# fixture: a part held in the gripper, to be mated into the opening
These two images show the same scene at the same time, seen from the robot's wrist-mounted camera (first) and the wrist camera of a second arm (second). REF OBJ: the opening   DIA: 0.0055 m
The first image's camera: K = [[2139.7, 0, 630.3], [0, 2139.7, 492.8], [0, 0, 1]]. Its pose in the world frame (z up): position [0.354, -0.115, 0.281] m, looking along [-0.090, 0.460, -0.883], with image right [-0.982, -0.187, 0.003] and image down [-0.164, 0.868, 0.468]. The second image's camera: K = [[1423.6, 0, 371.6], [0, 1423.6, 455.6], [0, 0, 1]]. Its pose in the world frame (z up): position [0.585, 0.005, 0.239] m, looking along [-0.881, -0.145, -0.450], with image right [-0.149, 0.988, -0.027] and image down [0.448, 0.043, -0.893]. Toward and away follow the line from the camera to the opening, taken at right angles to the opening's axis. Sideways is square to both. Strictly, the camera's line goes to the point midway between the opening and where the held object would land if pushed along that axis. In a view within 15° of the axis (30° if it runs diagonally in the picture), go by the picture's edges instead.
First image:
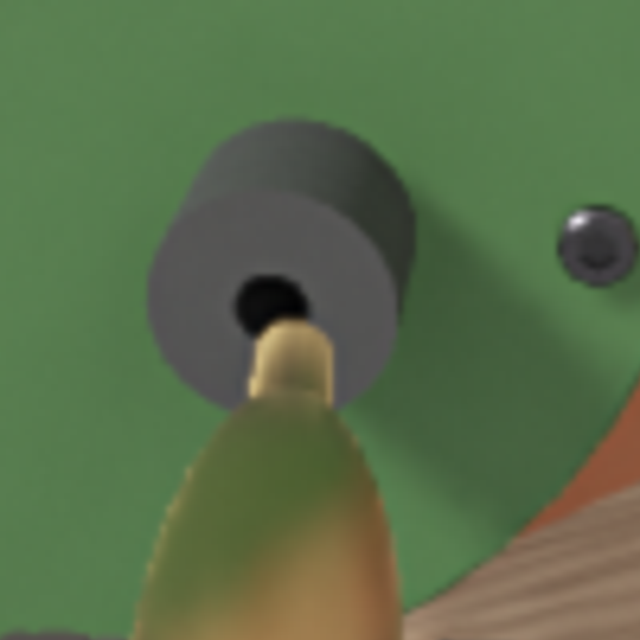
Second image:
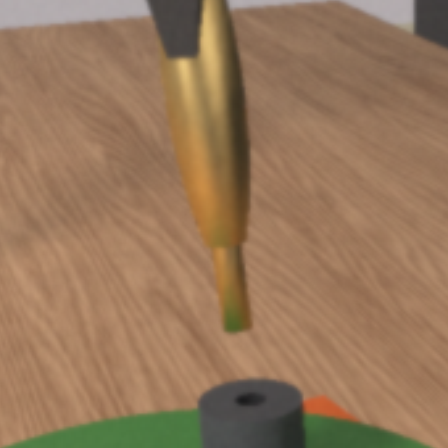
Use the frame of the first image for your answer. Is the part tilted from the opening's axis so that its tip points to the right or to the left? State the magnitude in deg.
Left, 4 deg

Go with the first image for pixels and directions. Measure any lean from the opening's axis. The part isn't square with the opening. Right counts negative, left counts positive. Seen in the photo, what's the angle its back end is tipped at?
-4°

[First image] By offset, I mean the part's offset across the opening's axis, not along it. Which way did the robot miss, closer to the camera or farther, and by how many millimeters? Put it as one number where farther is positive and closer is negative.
-2.6 mm

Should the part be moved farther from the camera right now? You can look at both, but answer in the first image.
Yes

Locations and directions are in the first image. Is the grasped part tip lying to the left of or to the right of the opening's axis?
Right

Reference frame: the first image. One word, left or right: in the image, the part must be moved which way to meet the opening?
left

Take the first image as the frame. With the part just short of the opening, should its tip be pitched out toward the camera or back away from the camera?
Out toward the camera

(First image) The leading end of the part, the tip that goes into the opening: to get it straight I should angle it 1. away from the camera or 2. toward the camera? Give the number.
2
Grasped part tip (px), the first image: (294, 357)
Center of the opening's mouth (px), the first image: (272, 309)
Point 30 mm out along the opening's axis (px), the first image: (198, 507)
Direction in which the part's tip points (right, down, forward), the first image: [-0.11, -0.40, 0.91]
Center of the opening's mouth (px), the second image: (250, 399)
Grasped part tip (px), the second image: (238, 328)
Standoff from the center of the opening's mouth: 11.8 mm
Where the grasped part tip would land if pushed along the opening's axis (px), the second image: (242, 392)
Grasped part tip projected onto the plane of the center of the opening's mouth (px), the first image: (316, 290)

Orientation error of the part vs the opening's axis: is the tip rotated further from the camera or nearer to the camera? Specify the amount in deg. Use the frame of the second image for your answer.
Nearer, 7 deg

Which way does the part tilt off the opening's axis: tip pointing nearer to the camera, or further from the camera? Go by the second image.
Nearer
